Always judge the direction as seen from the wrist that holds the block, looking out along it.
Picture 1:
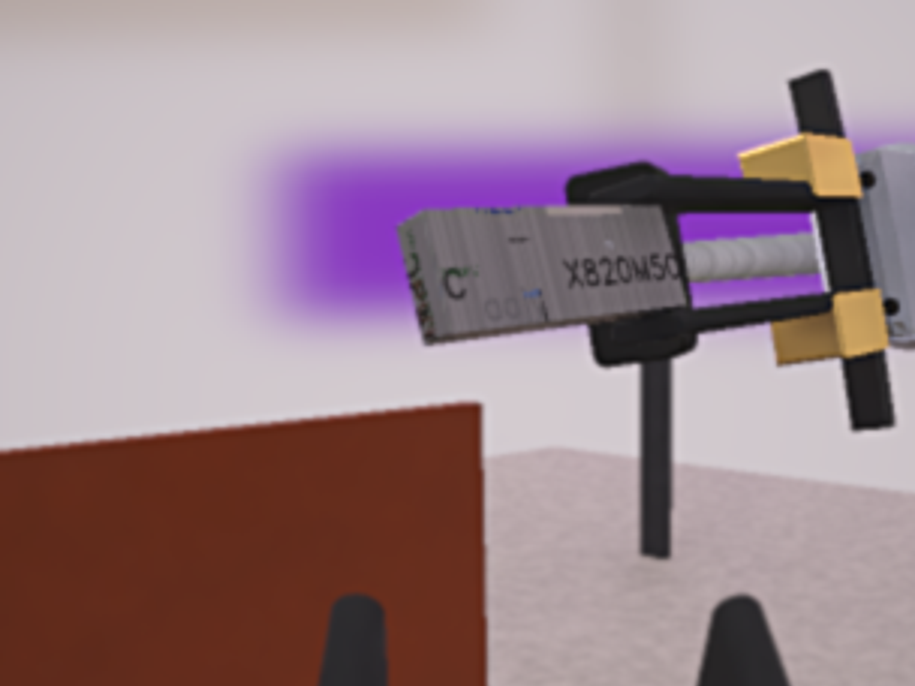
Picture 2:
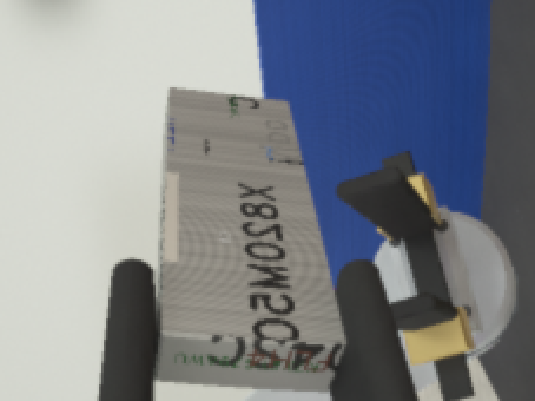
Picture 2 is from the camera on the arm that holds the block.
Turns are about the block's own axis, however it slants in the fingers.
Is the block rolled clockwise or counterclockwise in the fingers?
Clockwise

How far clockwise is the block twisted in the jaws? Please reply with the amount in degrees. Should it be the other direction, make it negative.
+7
